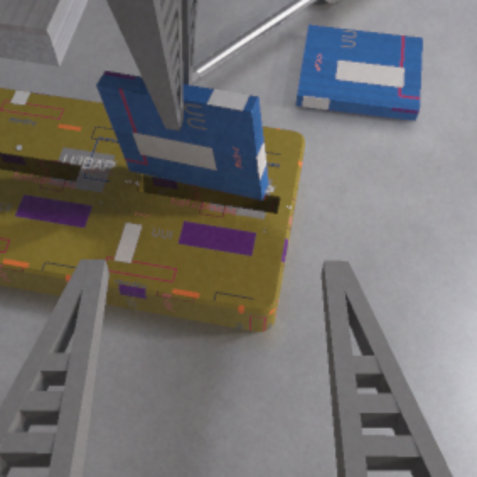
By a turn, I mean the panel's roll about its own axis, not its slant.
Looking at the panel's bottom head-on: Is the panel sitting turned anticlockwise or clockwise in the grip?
Anticlockwise
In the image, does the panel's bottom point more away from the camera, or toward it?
Away
